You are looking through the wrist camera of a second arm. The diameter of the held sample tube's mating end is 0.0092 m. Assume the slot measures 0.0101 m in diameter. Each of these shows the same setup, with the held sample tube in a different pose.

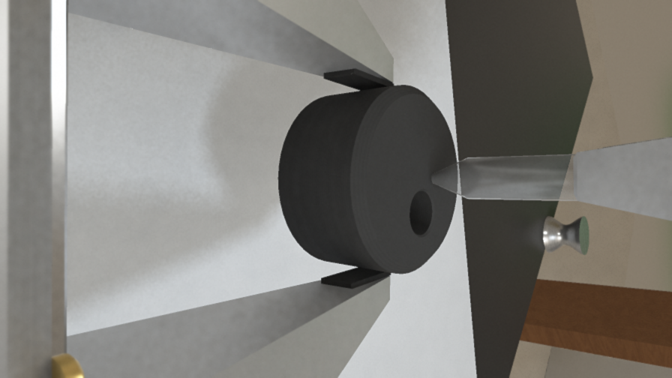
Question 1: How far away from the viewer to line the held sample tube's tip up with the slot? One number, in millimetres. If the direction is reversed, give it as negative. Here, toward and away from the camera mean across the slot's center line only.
-3.8
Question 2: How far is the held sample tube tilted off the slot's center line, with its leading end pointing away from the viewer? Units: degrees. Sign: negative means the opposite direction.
-6.6
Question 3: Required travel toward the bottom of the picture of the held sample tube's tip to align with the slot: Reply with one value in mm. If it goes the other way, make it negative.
+8.0
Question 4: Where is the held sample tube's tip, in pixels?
(433, 178)
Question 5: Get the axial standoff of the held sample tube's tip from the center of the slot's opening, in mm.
0.3 mm

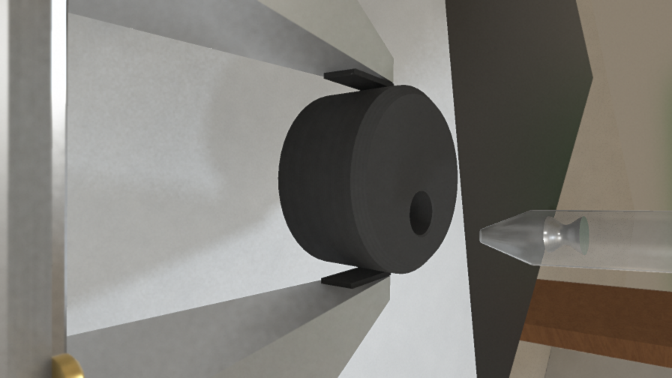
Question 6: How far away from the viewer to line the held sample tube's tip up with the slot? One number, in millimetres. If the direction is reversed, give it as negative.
+13.6
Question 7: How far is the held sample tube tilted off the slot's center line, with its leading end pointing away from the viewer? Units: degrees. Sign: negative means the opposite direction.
-14.0
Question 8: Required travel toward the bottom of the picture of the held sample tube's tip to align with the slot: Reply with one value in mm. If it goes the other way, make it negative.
-3.6
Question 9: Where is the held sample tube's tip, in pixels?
(480, 235)
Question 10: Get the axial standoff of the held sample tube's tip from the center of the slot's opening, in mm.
19.9 mm

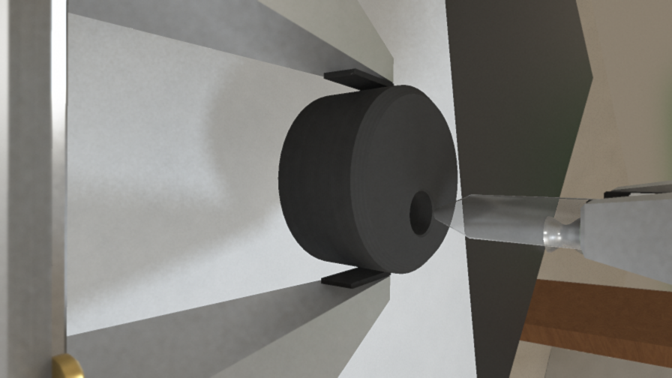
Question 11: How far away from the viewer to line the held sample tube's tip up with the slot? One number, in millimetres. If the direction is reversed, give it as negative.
0.0
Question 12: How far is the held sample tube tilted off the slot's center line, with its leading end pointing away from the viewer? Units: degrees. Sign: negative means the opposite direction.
0.0
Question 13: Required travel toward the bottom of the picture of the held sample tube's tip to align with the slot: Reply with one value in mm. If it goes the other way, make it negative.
0.0
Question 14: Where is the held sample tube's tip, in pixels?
(436, 214)
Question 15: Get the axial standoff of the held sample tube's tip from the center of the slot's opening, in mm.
3.5 mm

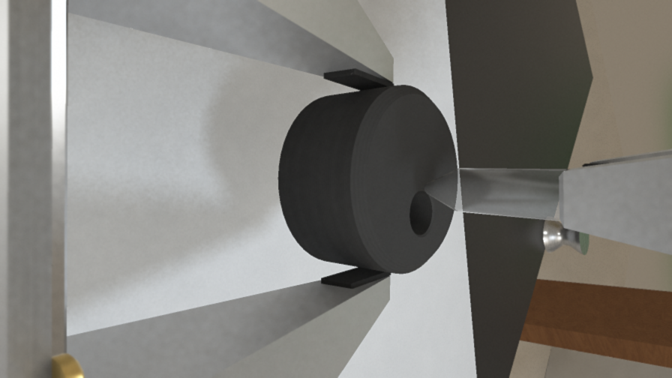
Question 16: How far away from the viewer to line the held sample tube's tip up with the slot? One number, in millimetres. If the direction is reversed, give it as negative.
+0.8
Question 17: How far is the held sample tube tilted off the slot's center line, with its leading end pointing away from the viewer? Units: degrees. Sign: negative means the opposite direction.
+6.4
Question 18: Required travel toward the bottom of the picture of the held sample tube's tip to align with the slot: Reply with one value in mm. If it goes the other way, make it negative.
+5.6
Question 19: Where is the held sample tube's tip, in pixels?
(427, 188)
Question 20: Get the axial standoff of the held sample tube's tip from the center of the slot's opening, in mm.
1.5 mm
